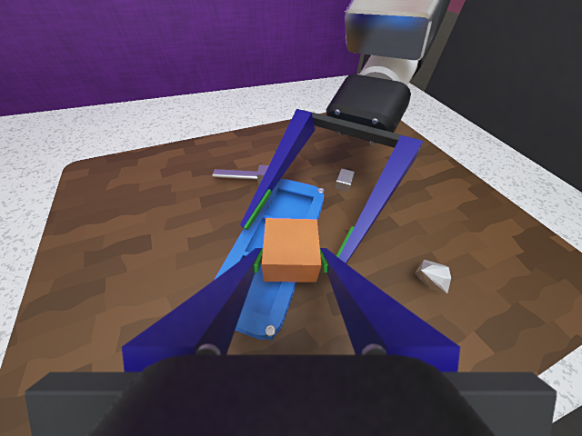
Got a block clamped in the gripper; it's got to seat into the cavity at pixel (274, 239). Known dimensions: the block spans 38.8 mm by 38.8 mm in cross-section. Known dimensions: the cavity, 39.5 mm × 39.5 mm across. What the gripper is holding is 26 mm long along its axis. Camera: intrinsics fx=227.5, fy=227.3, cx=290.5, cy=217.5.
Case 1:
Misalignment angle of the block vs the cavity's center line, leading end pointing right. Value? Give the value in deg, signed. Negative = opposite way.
-1

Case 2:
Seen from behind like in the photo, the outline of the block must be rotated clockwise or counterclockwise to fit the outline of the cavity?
clockwise

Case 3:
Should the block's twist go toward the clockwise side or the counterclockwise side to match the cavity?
clockwise

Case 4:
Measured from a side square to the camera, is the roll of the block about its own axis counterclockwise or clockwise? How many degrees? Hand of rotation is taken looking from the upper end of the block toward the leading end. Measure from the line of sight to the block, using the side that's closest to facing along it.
counterclockwise, 4°

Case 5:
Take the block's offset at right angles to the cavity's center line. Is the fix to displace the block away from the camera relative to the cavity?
Yes

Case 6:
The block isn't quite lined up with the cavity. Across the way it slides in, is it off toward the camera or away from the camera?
toward

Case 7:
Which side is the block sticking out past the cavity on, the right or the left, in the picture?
right

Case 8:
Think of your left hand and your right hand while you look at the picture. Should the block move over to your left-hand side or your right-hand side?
It should move over to the left-hand side.
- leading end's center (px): [290, 258]
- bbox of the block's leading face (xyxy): [263, 237, 316, 282]
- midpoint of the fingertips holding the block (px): [291, 250]
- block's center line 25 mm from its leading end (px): [291, 240]
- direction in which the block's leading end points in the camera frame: [-0.04, 0.64, 0.77]
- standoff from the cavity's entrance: 9.8 mm
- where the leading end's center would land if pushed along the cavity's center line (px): [289, 264]
